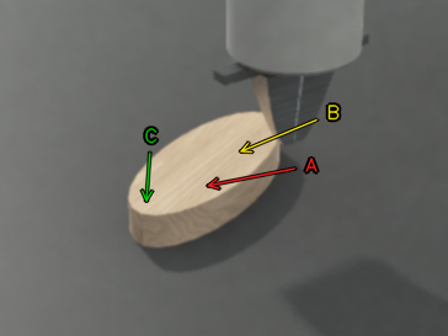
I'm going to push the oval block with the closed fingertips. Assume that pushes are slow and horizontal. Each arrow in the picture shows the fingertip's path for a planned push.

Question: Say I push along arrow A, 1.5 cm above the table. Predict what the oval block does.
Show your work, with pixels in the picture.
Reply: The push goes from (295, 168) to (208, 185).
In the picture, it goes mostly left.
The center of mass is at (208, 174). Projected to the push's height, it's at (208, 168).
The push's line passes below the center of mass.
Pushing left, below the center of mass, turns it clockwise.
Answer: It slides, and turns clockwise by about 20° (seen from above).
